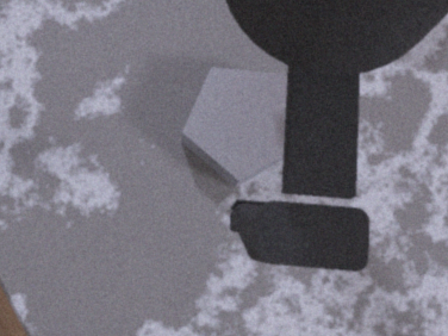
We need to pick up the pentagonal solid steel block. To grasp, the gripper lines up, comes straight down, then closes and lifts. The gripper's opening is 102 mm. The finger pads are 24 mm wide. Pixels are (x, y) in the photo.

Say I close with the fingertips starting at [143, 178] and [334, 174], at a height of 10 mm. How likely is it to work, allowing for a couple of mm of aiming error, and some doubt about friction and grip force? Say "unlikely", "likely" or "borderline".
unlikely
